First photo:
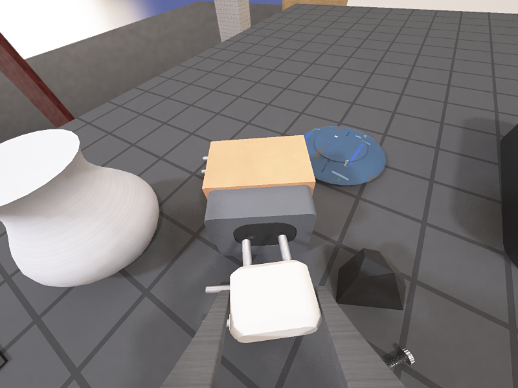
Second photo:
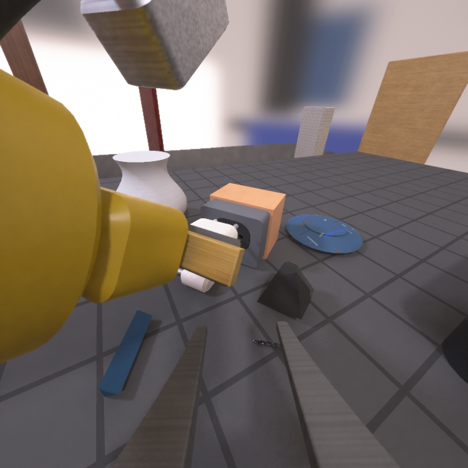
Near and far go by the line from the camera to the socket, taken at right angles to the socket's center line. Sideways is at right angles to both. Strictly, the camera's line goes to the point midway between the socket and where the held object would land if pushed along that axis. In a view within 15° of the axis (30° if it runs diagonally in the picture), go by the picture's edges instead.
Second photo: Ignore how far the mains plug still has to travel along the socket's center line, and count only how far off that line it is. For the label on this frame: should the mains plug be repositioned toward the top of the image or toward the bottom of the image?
Bottom
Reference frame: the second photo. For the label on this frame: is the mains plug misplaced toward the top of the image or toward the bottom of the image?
Top
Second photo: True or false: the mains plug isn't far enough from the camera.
True
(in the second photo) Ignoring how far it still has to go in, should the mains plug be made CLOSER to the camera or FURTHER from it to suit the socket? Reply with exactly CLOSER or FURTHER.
FURTHER
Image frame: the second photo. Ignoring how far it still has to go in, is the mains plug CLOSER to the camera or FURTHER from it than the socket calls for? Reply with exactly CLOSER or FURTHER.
CLOSER
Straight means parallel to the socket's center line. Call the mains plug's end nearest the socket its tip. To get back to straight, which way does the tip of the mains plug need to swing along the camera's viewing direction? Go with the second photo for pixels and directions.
Toward the camera
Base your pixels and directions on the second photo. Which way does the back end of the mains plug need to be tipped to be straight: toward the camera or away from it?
The back end needs to be tipped away from the camera.
